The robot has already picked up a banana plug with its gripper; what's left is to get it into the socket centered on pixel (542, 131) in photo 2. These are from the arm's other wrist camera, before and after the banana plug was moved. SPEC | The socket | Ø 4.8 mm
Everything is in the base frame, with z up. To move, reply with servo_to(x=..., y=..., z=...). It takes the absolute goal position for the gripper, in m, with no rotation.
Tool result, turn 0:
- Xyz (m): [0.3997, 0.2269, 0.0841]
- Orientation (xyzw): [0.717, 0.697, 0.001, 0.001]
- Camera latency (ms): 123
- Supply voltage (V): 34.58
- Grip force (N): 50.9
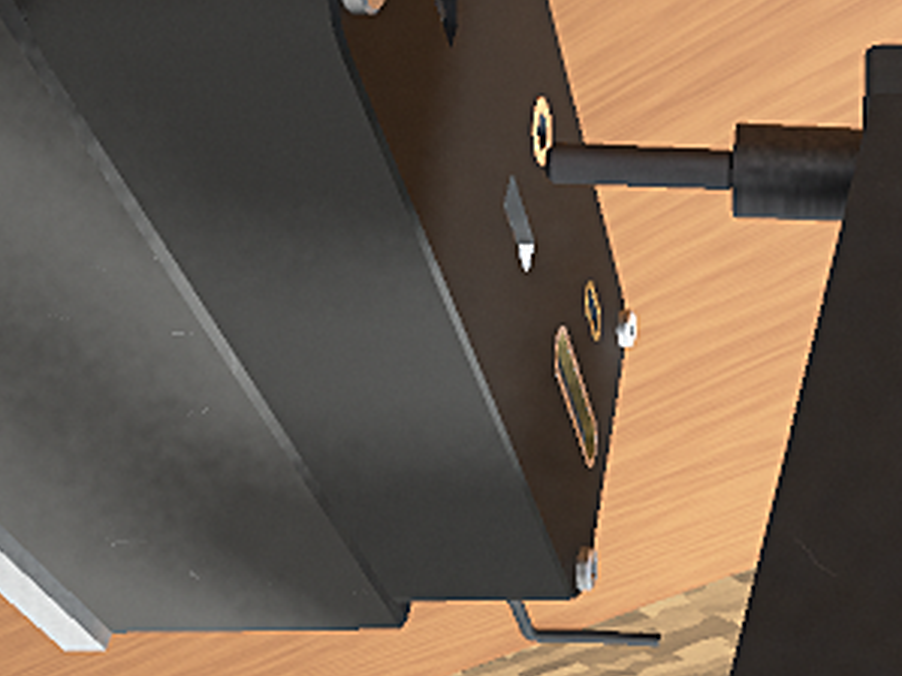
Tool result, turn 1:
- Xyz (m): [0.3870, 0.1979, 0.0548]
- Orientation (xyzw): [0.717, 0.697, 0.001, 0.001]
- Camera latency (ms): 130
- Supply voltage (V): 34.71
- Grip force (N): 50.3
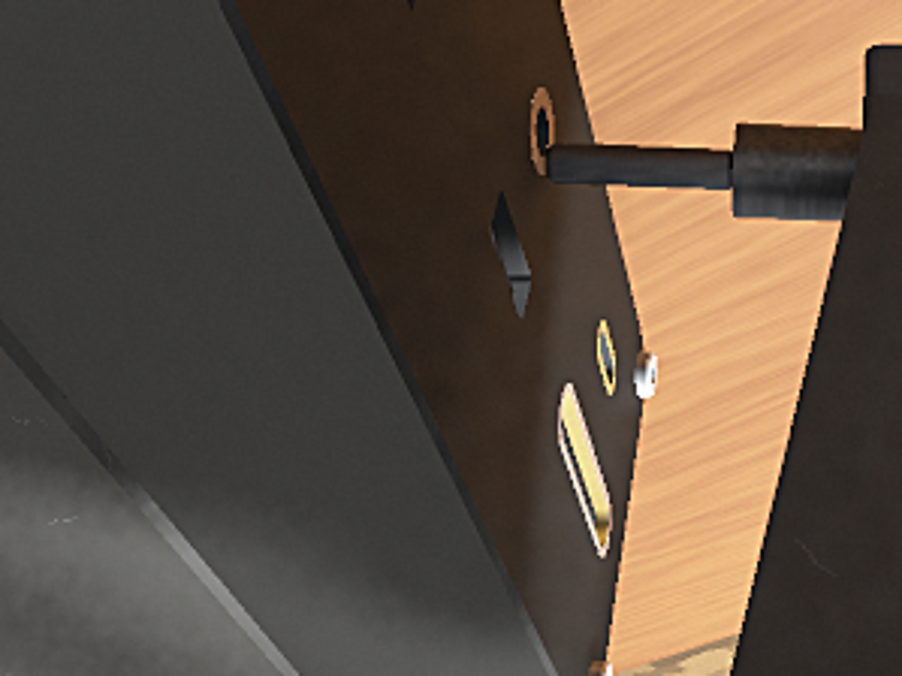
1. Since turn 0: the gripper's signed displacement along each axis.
[-0.0127, -0.0290, -0.0293]
